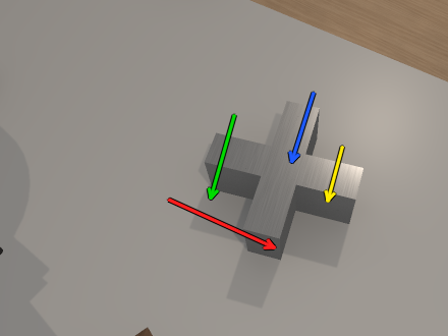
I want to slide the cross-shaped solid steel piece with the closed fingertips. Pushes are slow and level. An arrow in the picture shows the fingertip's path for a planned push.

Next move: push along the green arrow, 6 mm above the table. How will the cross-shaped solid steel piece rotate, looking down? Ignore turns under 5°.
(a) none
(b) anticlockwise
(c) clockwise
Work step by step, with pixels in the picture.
The push goes from [234, 115] to [210, 197].
In the picture, it goes mostly down.
The center of mass is at [283, 179]. Projected to the push's height, it's at [284, 187].
The push's line passes left of the center of mass.
Pushing down, left of the center of mass, turns it counterclockwise.
Answer: b
